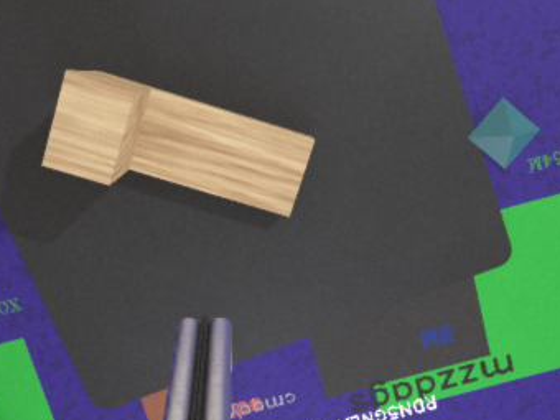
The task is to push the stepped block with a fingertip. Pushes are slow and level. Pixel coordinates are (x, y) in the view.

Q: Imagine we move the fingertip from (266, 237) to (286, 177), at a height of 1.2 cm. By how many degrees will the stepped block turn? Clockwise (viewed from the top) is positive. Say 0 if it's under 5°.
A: -15
